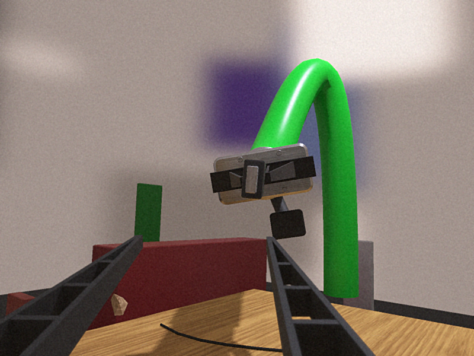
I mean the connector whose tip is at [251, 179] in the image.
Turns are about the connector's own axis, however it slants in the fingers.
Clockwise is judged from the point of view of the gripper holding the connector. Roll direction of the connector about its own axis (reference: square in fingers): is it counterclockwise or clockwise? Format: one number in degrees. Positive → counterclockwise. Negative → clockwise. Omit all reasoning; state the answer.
14
